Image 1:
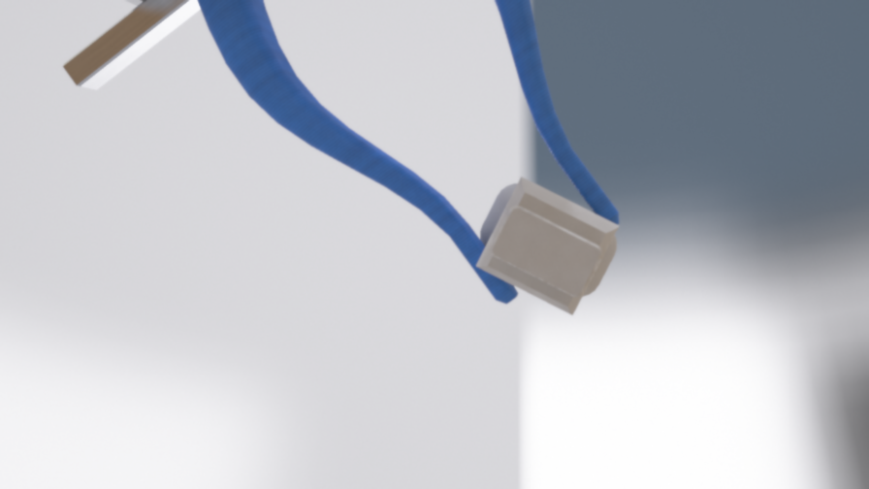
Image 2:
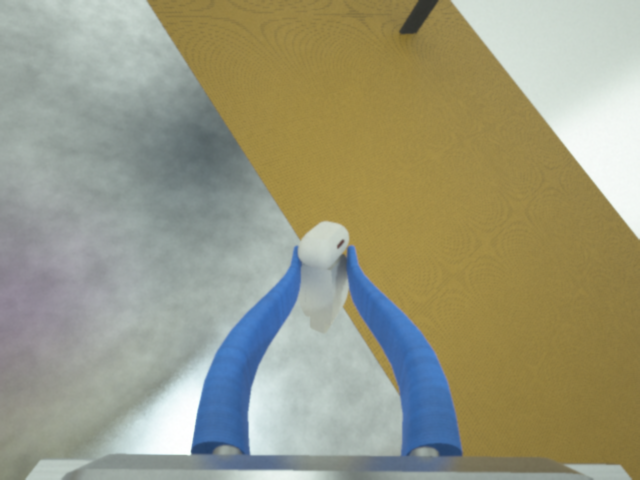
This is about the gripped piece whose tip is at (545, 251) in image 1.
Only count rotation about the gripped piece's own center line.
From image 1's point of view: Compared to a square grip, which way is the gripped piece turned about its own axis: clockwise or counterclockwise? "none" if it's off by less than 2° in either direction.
Counterclockwise
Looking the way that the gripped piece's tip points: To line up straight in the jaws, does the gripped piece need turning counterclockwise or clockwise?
Counterclockwise
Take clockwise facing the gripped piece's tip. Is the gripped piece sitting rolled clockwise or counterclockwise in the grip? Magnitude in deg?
Counterclockwise, 27°
